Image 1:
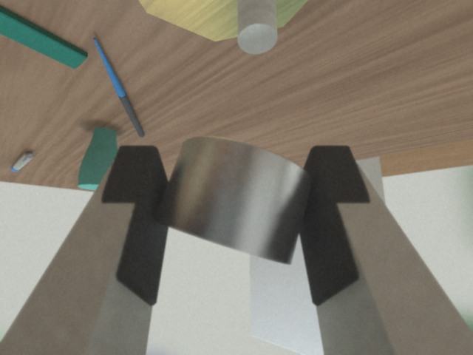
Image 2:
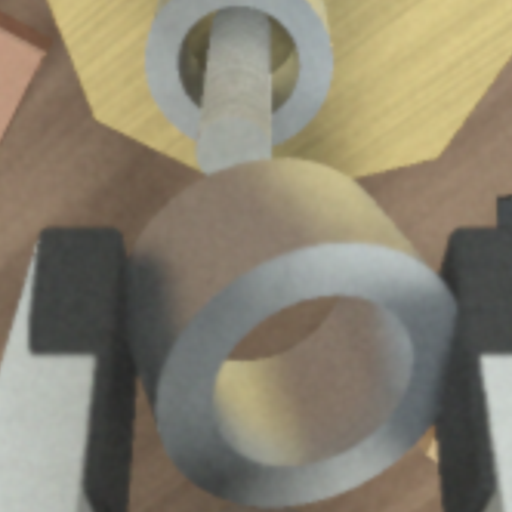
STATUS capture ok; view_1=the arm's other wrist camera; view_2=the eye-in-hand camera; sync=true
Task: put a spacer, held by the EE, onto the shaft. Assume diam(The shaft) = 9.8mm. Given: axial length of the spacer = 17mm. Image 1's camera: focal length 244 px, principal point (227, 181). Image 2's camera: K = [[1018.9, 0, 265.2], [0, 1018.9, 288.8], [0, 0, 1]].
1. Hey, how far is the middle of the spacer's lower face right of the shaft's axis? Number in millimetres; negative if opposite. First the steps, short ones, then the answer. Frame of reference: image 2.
Leading end at (259, 286), shaft at (233, 152)
Gap along the axis ≈ 32.3 mm
Pushed straight on, it lands at (260, 149)
Its miss has a component of 26.7 px right
Scale that way ≈ 7.74 px/mm
Offset = 26.7 / 7.74 = 3.4 mm
=> 3.4

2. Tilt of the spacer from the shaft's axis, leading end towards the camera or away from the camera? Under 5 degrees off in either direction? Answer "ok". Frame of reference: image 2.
ok
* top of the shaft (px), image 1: (257, 40)
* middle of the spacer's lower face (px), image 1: (245, 166)
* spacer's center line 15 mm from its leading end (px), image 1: (224, 232)
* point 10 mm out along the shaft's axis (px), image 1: (258, 75)
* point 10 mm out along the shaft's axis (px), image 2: (231, 188)
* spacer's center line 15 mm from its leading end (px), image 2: (307, 371)
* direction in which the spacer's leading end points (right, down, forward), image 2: [-0.30, -0.52, 0.80]
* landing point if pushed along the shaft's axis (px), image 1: (243, 41)

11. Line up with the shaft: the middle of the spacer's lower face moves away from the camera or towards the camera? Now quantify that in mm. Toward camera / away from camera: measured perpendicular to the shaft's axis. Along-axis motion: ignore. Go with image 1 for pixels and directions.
towards, 0.1 mm

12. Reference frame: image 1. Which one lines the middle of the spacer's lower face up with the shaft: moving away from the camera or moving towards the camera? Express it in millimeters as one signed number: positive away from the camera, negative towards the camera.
-0.1

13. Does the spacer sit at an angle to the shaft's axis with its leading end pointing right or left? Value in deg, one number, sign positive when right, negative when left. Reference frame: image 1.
17

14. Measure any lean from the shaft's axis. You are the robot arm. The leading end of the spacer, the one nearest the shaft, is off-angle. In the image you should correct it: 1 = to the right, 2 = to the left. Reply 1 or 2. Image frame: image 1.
2
